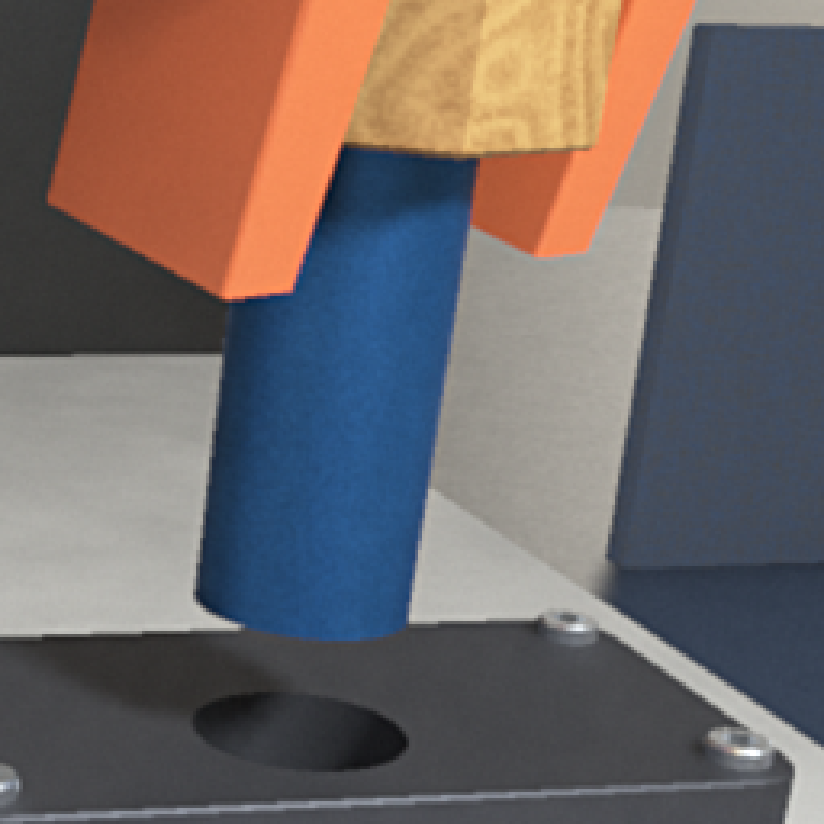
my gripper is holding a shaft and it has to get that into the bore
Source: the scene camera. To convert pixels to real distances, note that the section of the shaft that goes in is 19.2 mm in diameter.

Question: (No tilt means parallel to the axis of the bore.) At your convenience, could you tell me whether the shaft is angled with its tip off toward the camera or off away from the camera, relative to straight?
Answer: Toward
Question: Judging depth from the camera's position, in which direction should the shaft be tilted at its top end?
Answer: Toward the camera's position
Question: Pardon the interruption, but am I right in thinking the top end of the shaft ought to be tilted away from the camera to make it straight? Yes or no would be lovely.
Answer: No
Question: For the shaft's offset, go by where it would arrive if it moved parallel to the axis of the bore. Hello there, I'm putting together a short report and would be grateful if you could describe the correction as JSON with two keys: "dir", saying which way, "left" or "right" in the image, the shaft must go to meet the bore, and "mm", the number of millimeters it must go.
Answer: {"dir": "right", "mm": 1.2}
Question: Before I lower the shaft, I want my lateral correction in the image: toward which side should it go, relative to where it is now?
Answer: The right.
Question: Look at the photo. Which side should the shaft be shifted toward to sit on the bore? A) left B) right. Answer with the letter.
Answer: B
